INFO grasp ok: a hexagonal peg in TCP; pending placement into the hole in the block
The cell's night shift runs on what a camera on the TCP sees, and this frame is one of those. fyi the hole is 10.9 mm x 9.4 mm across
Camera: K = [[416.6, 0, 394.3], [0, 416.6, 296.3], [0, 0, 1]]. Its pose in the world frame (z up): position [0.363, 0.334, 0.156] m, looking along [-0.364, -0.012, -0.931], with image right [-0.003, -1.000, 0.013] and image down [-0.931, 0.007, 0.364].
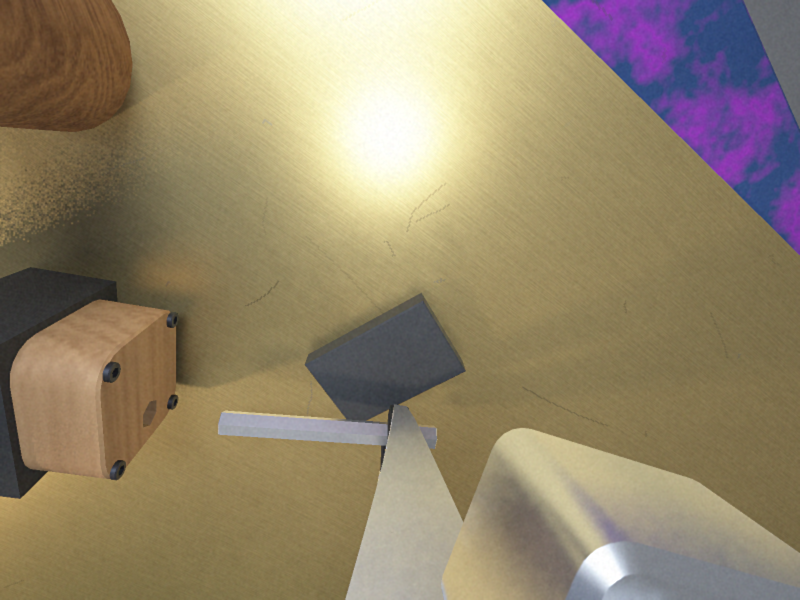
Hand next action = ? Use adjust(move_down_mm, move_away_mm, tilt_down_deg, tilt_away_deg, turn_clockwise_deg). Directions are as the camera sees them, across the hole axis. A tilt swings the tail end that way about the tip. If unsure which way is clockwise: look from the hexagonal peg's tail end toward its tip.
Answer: adjust(0.5, 0.9, 4, -1, 1)
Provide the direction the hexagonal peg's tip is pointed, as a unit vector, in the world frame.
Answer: [0.14, 0.99, 0.06]
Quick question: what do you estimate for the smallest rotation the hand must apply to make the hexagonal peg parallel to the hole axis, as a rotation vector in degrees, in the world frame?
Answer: [-3, 1, -3]
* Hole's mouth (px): (149, 413)
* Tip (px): (221, 422)
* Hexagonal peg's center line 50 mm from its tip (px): (352, 431)
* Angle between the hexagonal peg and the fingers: 94 deg
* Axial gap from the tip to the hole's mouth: 26.7 mm
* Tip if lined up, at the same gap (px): (221, 423)
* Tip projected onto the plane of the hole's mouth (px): (149, 412)
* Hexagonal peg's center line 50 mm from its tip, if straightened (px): (351, 440)
